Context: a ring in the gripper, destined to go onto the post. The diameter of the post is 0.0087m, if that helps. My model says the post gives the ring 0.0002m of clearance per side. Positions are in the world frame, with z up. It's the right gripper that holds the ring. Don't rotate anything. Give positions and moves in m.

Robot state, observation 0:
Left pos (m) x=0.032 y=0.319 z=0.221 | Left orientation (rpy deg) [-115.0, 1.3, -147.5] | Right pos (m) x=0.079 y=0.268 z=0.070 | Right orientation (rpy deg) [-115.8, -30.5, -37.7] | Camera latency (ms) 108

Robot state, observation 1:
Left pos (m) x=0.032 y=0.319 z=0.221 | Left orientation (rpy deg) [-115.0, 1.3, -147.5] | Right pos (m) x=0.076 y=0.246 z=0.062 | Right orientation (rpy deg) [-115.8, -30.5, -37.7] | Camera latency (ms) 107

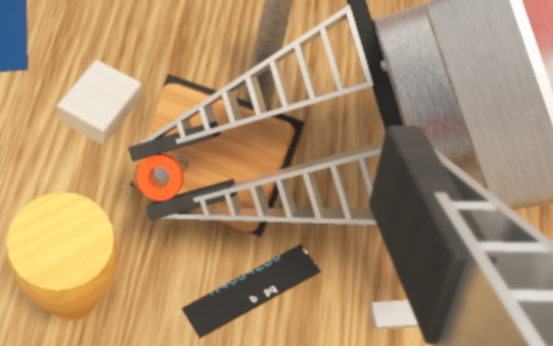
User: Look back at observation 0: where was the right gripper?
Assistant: x=0.079 y=0.268 z=0.070

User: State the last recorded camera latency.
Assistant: 107 ms

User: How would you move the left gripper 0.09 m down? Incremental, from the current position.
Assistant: x=0.000 y=0.000 z=-0.090
